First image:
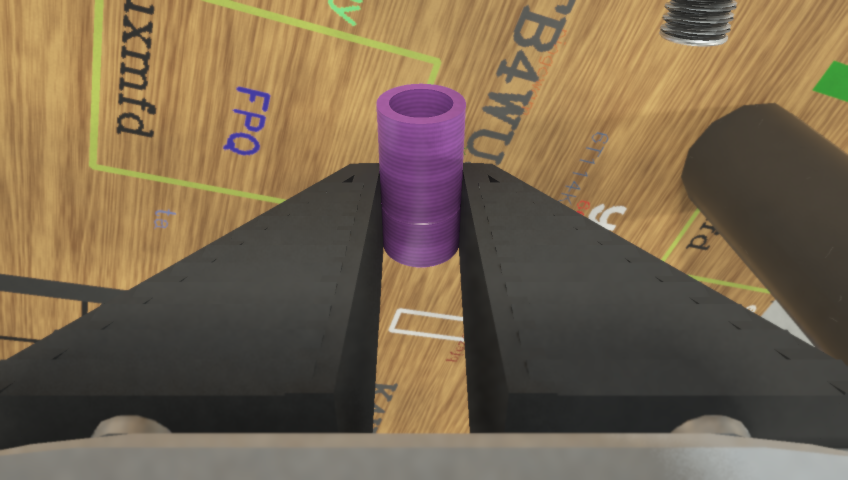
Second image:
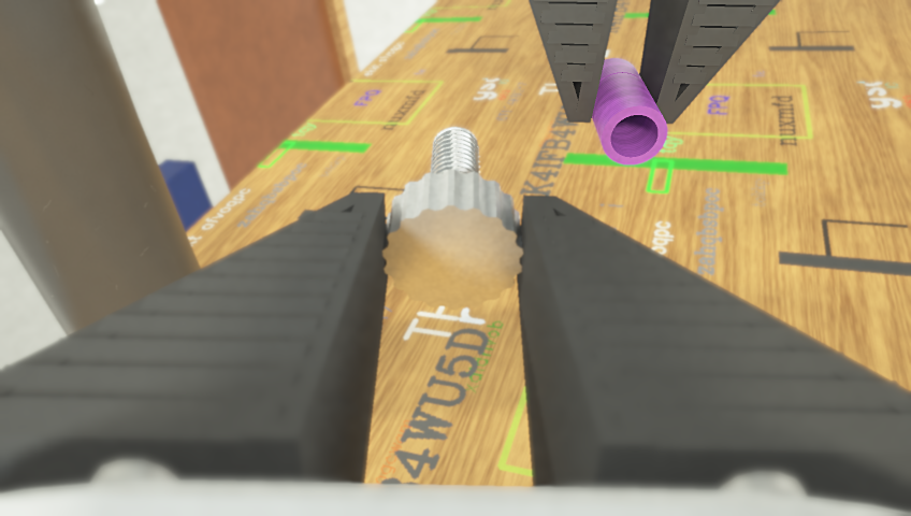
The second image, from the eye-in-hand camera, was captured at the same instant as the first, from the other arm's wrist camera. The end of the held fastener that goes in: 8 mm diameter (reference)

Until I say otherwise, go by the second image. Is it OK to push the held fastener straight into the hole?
No. Swing the held fastener's rear end 5° towards the camera, pivoting on its leading end. Shift the held fastener 30 mm right and 12 mm away from the camera. Then guide it straight in.
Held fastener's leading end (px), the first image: (692, 37)
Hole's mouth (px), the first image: (421, 102)
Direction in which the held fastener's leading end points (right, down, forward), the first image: [0.00, 0.84, 0.54]
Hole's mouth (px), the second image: (634, 136)
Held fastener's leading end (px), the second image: (455, 146)
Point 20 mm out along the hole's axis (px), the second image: (660, 194)
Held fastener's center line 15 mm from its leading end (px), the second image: (454, 200)
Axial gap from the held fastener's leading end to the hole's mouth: 10 mm
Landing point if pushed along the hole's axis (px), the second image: (456, 121)
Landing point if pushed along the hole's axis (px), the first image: (672, 110)
